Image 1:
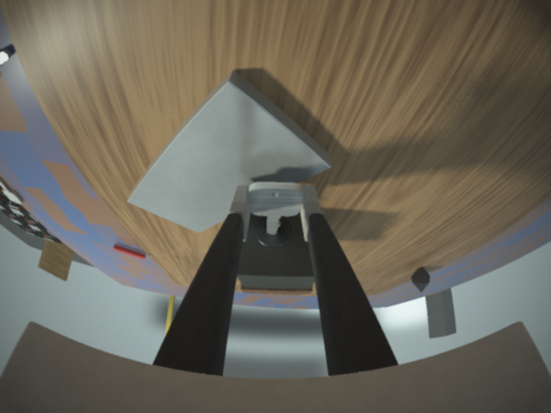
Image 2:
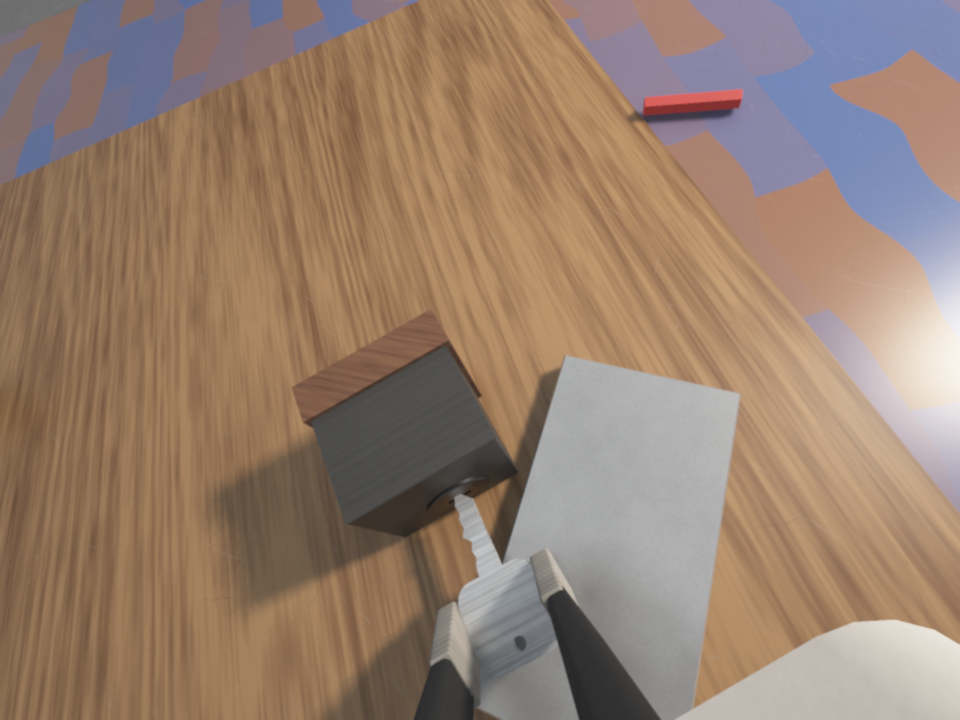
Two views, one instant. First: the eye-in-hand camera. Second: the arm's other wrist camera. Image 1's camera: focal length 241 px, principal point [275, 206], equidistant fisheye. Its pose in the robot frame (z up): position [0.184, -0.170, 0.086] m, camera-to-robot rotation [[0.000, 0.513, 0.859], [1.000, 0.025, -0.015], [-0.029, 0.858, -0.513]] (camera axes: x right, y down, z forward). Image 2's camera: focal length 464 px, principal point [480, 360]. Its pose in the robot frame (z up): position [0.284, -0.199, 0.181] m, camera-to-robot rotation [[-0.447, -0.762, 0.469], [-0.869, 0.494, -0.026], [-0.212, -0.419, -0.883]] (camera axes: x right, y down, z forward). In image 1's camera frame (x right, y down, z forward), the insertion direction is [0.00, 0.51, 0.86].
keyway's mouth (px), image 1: [273, 229]
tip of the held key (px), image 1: [273, 232]
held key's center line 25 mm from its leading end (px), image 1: [274, 214]
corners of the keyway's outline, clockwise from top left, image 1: [266, 227], [280, 227], [279, 232], [266, 231]
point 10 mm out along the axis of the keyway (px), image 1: [273, 223]
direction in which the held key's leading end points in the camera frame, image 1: [-0.04, 0.51, 0.86]
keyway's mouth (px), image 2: [459, 496]
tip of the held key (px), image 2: [458, 496]
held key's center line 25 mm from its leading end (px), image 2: [489, 568]
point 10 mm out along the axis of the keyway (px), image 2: [472, 523]
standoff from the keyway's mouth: 0 mm
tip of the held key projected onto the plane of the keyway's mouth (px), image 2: [458, 495]
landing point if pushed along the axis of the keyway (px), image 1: [273, 233]
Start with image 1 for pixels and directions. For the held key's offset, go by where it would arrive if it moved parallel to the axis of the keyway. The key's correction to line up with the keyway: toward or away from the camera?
Away
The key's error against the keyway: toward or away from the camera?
Toward
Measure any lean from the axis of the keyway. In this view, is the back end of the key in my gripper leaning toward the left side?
No
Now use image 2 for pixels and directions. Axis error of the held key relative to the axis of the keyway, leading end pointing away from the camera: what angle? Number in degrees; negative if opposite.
0
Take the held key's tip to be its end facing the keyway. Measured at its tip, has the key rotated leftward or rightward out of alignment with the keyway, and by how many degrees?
Rightward, 2°
